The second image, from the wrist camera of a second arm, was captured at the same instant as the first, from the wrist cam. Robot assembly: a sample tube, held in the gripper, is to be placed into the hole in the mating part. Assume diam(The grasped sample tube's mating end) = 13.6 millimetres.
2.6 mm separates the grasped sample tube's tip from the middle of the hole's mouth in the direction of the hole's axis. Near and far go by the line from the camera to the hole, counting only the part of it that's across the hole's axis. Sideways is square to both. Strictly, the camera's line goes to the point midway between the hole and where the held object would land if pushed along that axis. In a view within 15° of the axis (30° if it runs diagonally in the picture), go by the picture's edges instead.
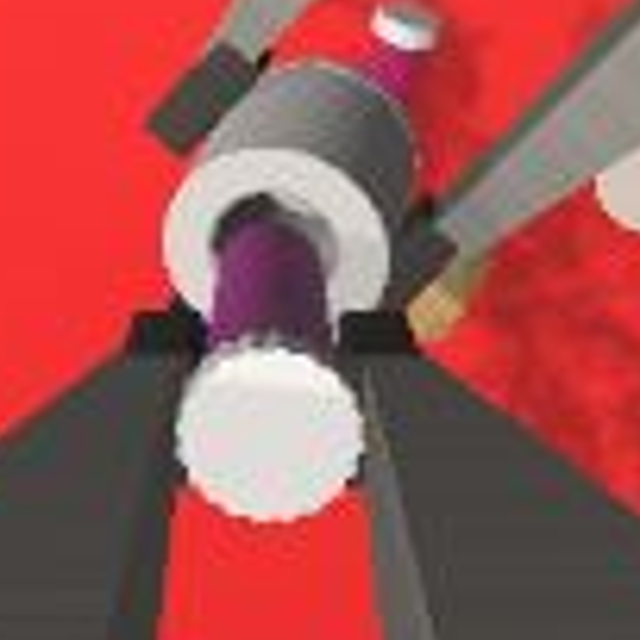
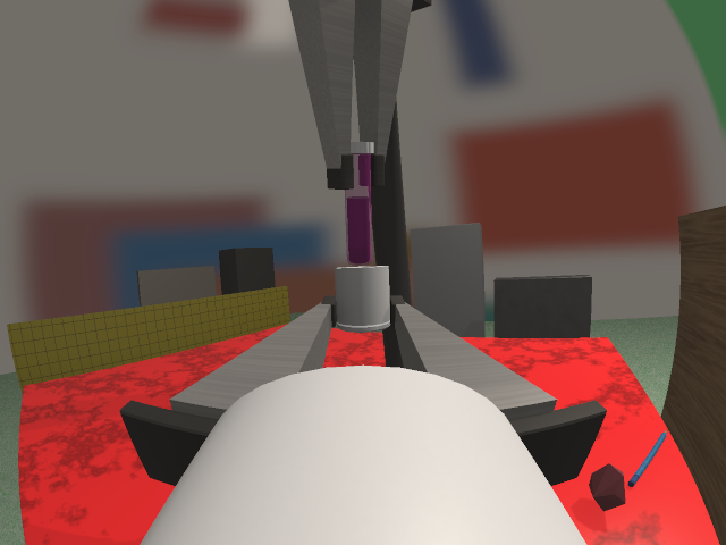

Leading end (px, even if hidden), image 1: (270, 272)
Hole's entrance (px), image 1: (274, 252)
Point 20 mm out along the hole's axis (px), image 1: (242, 327)
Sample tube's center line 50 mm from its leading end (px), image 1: (270, 391)
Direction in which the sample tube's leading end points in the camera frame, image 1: [-0.02, -0.18, 0.98]
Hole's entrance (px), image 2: (361, 267)
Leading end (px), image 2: (359, 262)
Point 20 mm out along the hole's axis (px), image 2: (360, 230)
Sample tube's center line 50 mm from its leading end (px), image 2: (357, 169)
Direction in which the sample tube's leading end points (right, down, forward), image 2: [0.02, 0.94, 0.33]
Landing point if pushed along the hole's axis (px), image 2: (359, 267)
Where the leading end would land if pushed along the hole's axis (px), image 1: (274, 263)
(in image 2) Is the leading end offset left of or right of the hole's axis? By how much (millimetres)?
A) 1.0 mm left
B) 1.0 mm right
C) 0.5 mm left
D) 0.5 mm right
A
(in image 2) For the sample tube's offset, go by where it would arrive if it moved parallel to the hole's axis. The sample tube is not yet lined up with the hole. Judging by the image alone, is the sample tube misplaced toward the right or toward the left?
Toward the left
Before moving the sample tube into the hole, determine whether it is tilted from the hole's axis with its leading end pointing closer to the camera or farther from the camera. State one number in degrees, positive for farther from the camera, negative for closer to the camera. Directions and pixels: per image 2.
18.0
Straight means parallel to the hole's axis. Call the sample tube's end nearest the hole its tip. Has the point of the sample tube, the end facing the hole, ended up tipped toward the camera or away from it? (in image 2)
Away from it
